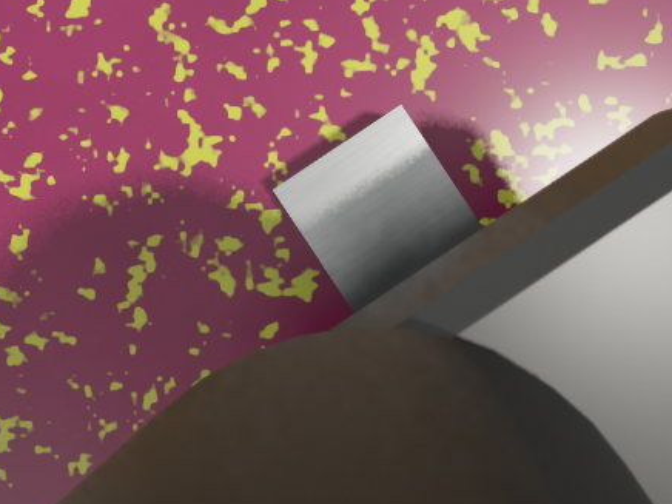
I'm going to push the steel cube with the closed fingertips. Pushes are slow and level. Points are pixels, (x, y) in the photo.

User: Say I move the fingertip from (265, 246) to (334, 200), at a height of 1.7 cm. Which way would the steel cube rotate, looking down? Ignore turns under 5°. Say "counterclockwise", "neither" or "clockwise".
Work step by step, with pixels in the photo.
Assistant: In the photo, it goes mostly right.
The center of mass is at (384, 207).
The push's line passes above the center of mass.
Pushing right, above the center of mass, turns it clockwise.
Answer: clockwise
